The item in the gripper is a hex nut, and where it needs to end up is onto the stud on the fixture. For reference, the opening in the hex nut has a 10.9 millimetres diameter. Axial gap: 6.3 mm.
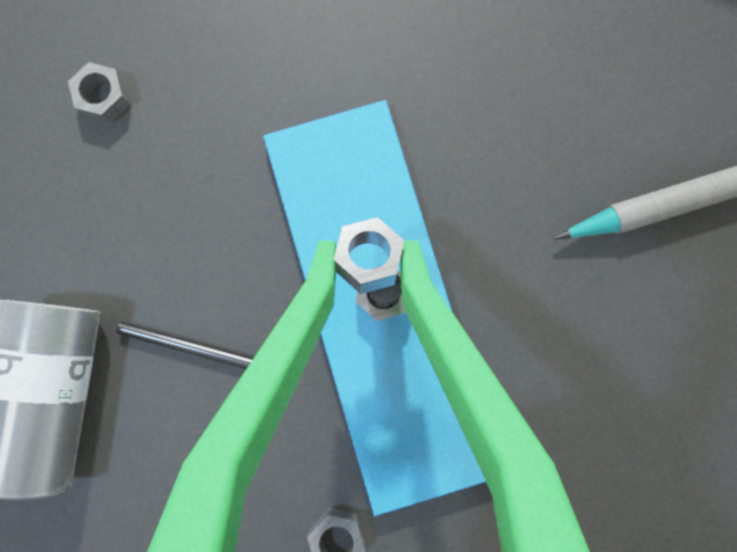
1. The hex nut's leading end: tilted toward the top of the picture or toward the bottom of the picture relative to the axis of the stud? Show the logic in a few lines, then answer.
Leading end at (368, 262)
10 mm back along its center line: (369, 247)
If it were straight, that would be at (368, 258)
The difference has a component of 10.8 px toward the top of the picture
At about 3.98 px/mm, that's 10.8 / 3.98 = 2.7 mm
Its top leans asin(2.7 / 10) = 16° that way, so its leading end points toward the bottom of the picture
So: down

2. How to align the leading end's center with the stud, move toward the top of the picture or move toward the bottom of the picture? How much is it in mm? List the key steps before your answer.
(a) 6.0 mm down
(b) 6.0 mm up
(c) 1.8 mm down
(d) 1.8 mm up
Leading end at (368, 262), stud at (385, 286)
Gap along the axis ≈ 6.3 mm
Pushed straight on, it lands at (368, 265)
Its miss has a component of 21.7 px toward the top of the picture
Scale that way ≈ 3.63 px/mm
Offset = 21.7 / 3.63 = 6.0 mm
So: a
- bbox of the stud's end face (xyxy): [368, 269, 402, 304]
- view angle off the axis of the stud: 4°
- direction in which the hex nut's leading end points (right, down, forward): [-0.03, 0.36, 0.93]
